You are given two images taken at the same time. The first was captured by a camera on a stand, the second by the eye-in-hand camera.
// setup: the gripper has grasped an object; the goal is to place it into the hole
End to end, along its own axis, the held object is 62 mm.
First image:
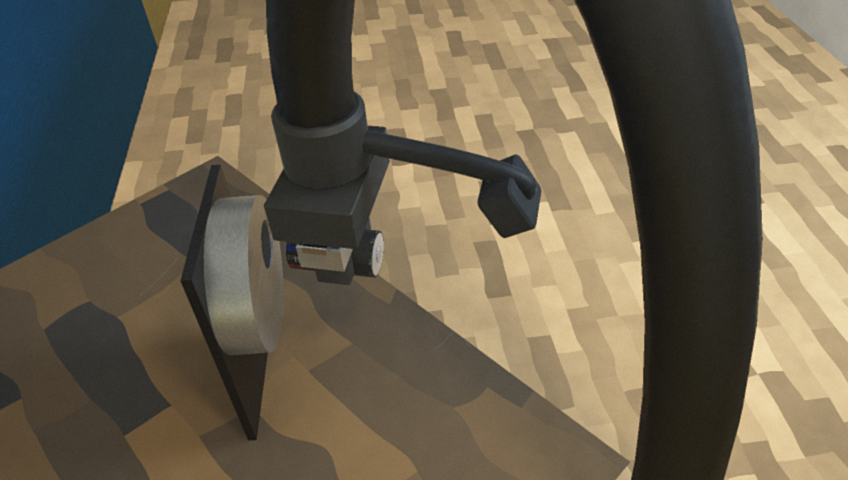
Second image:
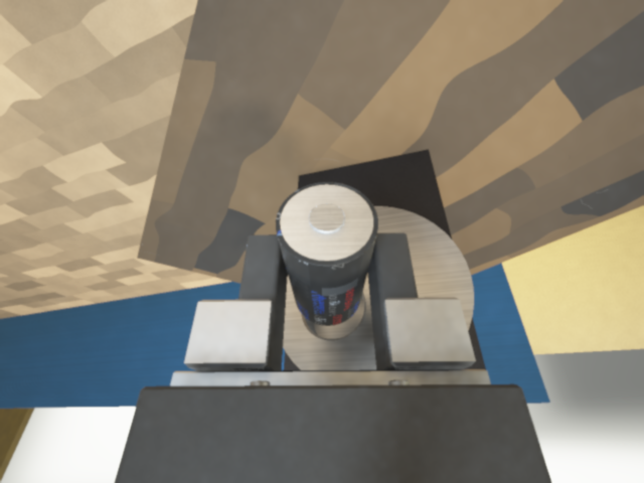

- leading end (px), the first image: [294, 245]
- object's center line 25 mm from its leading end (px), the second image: [327, 270]
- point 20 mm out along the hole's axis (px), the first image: [295, 242]
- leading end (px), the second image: [327, 292]
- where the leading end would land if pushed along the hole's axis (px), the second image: [337, 306]
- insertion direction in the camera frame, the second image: [0.28, 0.52, 0.81]
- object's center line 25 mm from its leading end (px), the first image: [328, 248]

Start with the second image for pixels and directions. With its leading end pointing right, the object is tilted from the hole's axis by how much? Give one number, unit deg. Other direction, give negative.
-15
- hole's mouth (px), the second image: [332, 306]
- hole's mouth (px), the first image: [267, 245]

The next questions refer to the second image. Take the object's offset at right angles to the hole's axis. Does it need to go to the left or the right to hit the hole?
left
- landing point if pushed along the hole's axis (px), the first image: [266, 247]
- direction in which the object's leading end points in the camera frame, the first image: [-0.98, -0.10, 0.17]
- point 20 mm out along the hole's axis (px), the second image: [322, 292]

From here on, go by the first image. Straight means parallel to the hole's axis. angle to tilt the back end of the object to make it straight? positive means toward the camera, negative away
-11°

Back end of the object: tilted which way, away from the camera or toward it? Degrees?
Toward the camera, 11°
